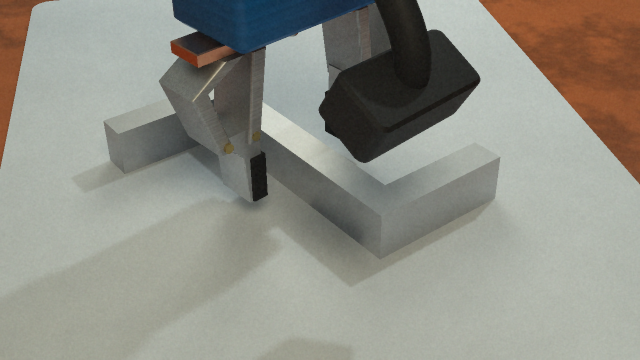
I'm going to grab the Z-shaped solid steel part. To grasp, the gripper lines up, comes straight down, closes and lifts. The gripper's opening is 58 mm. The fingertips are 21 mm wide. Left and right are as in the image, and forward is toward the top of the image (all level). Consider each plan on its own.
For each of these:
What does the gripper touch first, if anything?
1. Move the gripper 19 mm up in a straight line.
Nothing
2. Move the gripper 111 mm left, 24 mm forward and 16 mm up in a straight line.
The Z-shaped solid steel part
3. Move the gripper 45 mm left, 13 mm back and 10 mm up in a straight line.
The Z-shaped solid steel part
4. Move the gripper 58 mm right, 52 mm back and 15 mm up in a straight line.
The Z-shaped solid steel part
